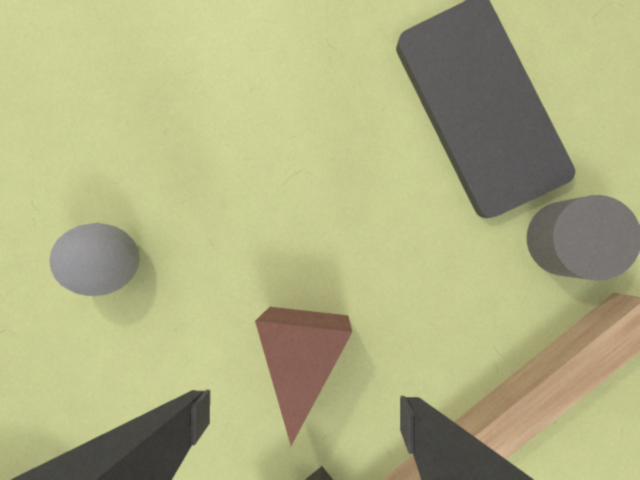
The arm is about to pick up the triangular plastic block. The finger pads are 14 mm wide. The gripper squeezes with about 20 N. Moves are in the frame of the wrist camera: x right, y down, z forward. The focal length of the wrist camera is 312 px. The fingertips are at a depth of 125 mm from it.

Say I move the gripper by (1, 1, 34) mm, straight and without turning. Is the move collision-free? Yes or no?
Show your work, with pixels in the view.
Path of the gripper's tip: (304, 409) to (310, 374)
Height above the table: 92 mm to 58 mm
Nothing is in the way.
Answer: Yes
